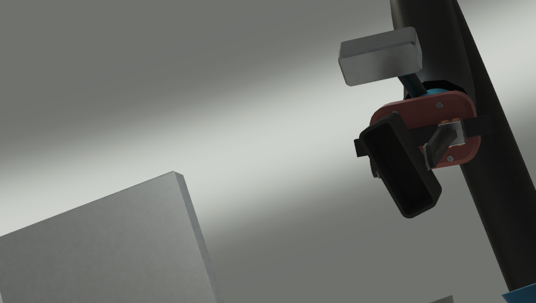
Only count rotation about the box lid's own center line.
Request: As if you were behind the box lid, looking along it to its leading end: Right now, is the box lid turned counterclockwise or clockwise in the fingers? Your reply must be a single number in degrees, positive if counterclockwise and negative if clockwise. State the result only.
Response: -18
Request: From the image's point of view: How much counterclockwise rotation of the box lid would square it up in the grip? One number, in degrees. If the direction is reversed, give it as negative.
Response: -18
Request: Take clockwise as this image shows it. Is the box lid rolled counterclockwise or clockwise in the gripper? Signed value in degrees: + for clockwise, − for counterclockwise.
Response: -18
